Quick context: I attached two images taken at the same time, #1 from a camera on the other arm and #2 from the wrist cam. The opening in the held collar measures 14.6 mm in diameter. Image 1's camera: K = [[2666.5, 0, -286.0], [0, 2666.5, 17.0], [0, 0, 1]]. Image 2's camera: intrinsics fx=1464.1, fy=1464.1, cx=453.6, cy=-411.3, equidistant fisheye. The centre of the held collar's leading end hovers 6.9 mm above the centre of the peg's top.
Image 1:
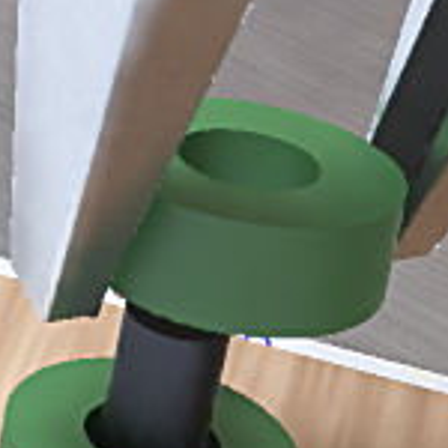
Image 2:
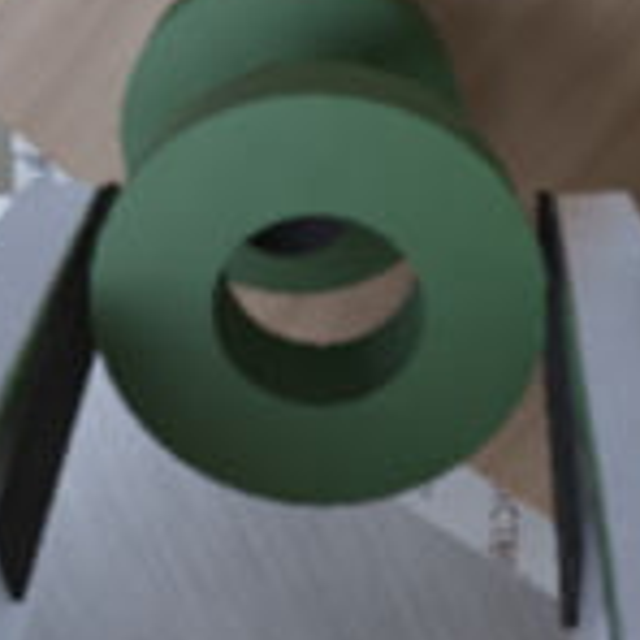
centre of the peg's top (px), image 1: [179, 313]
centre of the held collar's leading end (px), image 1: [228, 266]
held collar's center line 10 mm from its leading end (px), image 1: [244, 177]
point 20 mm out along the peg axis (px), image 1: [216, 140]
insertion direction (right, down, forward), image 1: [-0.12, 0.91, 0.41]
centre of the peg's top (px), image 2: [286, 194]
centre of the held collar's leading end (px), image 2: [320, 256]
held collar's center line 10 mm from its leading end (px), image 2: [319, 302]
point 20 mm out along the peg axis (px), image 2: [277, 292]
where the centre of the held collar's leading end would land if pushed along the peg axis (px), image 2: [321, 225]
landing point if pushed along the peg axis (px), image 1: [215, 324]
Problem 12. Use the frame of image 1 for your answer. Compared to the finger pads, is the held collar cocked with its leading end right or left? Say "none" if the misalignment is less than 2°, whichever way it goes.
left
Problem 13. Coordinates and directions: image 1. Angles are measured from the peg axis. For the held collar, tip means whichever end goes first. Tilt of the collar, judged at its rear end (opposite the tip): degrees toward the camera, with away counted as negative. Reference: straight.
-3°
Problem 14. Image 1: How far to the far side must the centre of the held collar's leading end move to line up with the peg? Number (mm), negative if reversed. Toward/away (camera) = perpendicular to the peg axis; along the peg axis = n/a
0.6
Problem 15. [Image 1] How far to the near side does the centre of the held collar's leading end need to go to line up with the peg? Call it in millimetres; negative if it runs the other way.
-0.6
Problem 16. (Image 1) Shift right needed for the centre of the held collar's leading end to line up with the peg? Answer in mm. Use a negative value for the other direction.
-3.8
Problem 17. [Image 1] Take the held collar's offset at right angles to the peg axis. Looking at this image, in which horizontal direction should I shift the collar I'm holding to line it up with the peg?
To the left.
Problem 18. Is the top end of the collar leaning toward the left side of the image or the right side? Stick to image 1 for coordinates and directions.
Left side
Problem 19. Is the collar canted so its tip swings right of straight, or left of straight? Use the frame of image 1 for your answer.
Right
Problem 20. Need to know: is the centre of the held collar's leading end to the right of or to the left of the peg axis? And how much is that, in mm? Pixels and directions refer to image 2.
2.9 mm right
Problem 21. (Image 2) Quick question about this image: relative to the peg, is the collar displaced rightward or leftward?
It's displaced rightward.
